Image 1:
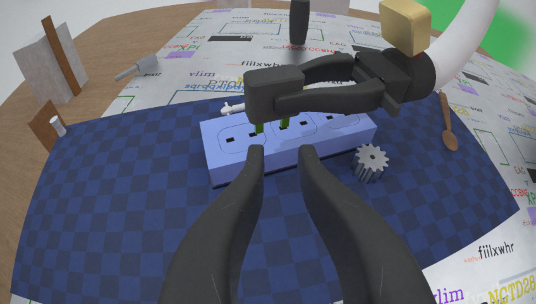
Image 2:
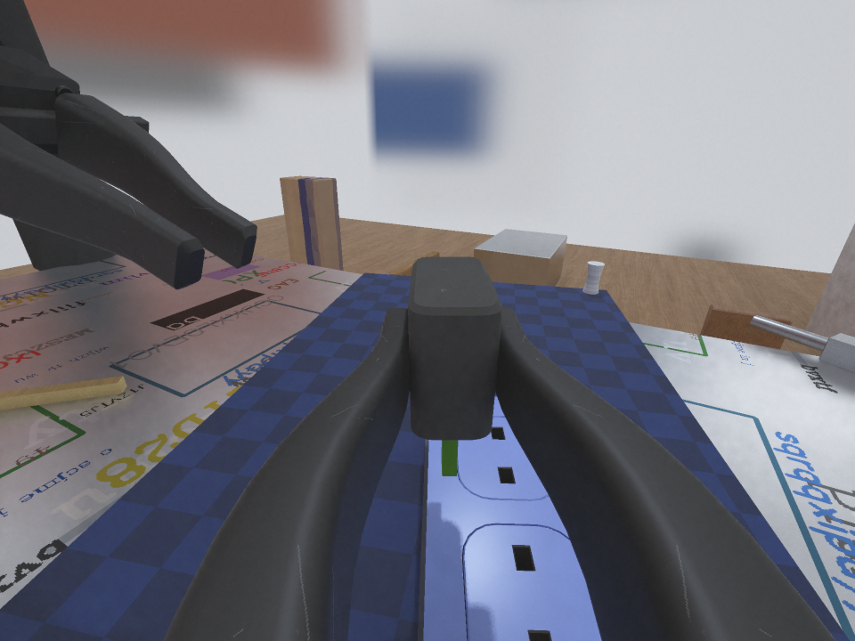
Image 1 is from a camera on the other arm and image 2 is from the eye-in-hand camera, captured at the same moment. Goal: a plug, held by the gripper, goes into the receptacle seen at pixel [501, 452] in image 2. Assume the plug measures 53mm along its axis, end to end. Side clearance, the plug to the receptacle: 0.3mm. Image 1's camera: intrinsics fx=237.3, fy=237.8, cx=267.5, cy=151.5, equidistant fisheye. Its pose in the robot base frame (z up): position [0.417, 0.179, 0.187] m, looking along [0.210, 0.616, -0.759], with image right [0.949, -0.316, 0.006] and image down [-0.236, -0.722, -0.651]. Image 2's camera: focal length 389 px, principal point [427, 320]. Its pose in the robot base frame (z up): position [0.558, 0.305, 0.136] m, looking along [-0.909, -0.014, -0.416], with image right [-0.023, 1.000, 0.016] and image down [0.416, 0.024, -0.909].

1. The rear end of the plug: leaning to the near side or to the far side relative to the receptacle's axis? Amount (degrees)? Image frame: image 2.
near side, 1°

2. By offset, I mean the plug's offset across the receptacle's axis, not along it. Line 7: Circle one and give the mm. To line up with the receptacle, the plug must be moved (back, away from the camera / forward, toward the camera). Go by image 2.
Back, away from the camera, 24.8 mm

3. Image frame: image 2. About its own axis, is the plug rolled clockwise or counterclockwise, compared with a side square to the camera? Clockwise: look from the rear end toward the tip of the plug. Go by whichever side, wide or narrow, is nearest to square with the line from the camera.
counterclockwise

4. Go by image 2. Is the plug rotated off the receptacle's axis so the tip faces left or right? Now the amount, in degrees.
right, 1°

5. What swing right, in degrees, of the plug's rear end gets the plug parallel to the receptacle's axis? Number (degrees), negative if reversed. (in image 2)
1
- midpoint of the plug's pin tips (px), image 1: [271, 129]
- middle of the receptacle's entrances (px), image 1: [241, 137]
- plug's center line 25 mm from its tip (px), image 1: [272, 105]
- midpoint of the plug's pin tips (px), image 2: [446, 441]
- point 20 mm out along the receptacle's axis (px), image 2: [506, 409]
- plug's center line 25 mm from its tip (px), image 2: [448, 371]
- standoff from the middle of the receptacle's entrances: 2.41 cm
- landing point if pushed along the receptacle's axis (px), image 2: [444, 497]
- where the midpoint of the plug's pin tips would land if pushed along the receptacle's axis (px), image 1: [271, 148]

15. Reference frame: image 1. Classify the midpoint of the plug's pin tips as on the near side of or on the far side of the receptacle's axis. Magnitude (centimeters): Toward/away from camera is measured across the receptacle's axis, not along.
near side, 1.61 cm

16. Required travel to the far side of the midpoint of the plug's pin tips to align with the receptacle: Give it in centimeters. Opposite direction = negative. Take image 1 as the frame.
1.61
